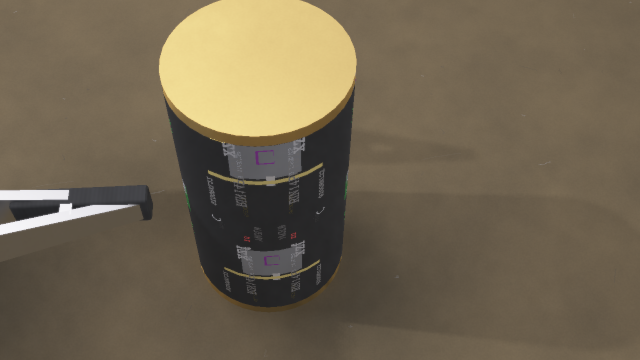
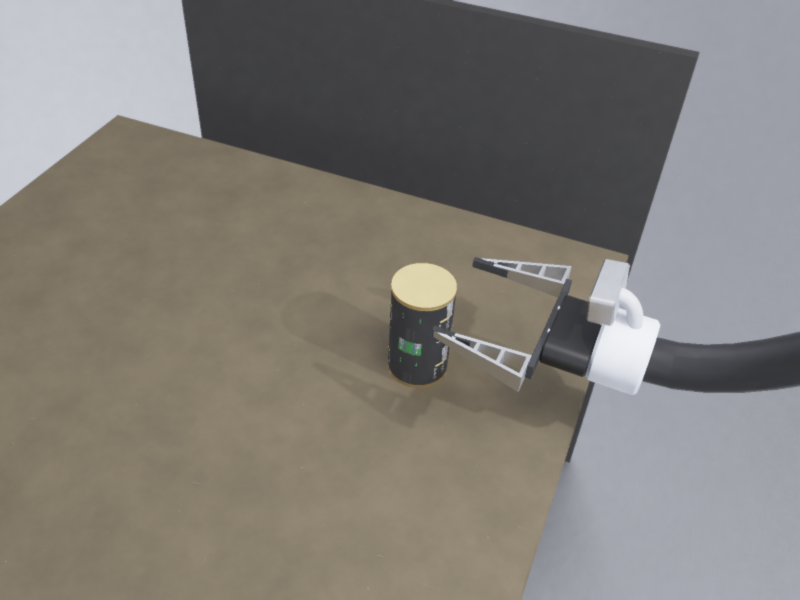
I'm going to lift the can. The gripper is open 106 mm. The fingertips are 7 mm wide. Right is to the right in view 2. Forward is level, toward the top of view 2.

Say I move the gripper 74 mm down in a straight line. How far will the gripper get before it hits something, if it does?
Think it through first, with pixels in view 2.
Path of the gripper's tip: [454, 294] to [448, 345]
Height above the table: 122 mm to 48 mm
Nothing is in the way.
Answer: All the way
